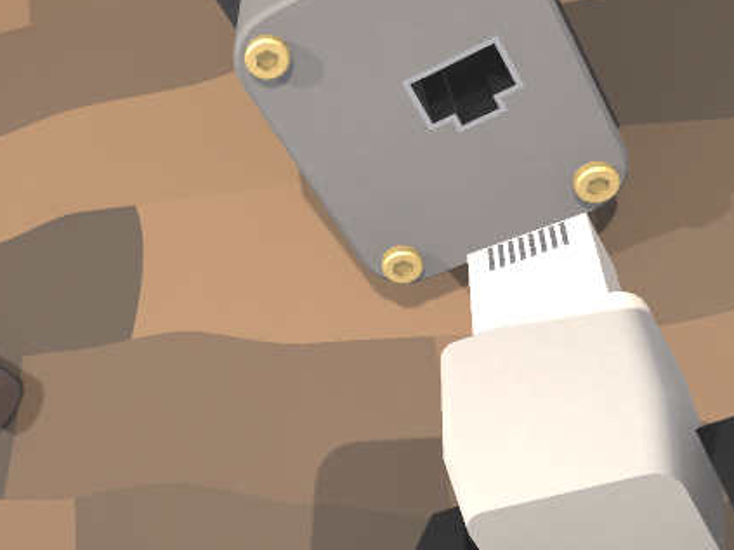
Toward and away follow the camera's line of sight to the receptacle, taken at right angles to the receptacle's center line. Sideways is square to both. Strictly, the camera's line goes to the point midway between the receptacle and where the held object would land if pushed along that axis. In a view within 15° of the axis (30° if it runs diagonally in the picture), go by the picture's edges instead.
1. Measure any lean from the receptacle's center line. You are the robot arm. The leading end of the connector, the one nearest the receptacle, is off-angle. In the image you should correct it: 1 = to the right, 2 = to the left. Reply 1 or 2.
2
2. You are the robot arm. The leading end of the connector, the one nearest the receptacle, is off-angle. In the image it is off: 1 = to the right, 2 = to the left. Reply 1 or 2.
1
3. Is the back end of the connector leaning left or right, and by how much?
Left, 6°
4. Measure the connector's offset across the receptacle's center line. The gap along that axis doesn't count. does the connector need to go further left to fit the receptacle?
yes
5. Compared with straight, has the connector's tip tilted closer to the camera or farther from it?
Farther from the camera.
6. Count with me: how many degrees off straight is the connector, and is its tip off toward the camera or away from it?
3 degrees, away from the camera.
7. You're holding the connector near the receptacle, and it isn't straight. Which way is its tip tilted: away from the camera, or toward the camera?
away
